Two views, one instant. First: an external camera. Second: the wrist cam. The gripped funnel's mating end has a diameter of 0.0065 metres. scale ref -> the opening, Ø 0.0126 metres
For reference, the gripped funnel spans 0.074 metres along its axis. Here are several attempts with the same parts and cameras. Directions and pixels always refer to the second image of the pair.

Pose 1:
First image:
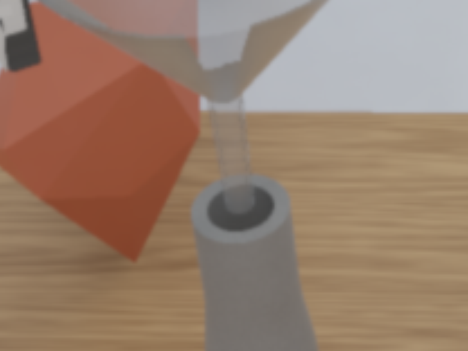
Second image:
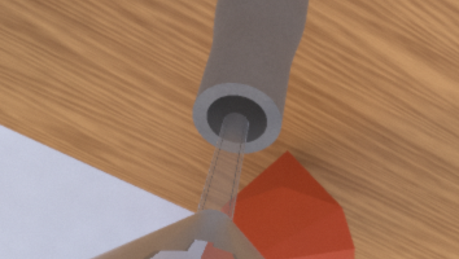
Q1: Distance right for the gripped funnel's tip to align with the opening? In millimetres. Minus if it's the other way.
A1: 0
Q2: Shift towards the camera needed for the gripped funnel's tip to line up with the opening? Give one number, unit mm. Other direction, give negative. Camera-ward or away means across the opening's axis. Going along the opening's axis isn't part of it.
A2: 0
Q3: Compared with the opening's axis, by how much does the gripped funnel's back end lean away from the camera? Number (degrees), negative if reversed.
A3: 0
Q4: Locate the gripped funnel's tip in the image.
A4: (236, 122)
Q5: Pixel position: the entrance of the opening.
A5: (236, 119)

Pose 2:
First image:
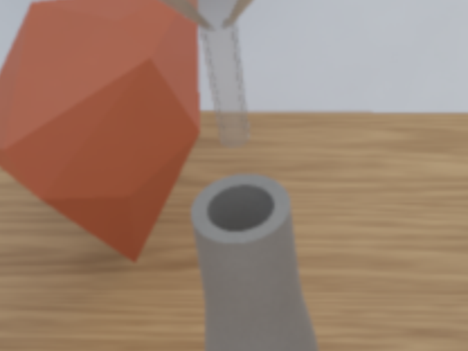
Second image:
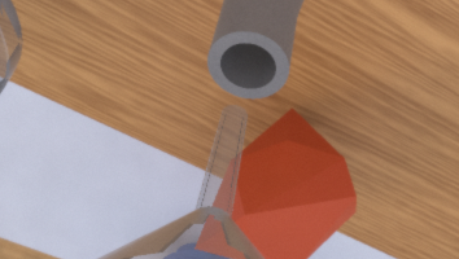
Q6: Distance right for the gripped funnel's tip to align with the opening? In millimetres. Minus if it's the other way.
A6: 1
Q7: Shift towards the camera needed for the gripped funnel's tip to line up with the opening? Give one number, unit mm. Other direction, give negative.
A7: -2
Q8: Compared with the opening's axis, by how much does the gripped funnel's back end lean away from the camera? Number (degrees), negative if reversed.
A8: 0
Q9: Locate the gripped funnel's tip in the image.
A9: (234, 114)
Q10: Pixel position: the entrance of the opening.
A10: (248, 66)
